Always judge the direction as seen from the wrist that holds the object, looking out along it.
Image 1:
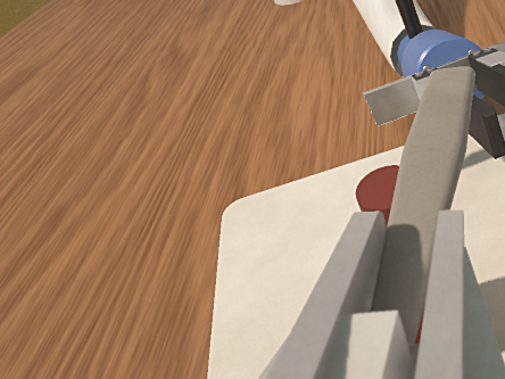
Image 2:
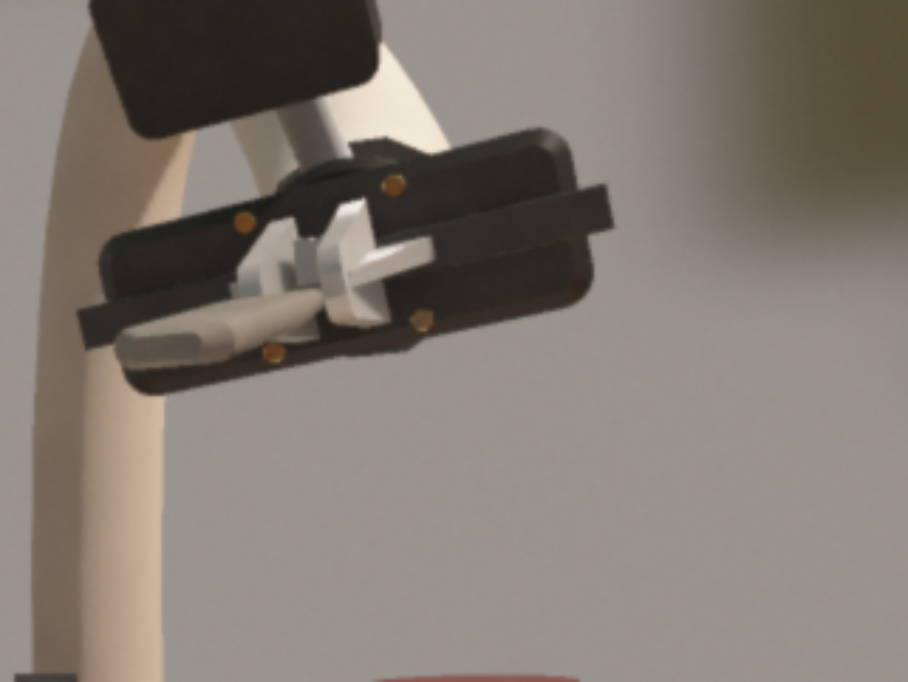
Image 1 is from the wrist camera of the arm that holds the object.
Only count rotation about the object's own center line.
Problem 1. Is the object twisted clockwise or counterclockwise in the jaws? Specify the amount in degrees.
7° counterclockwise
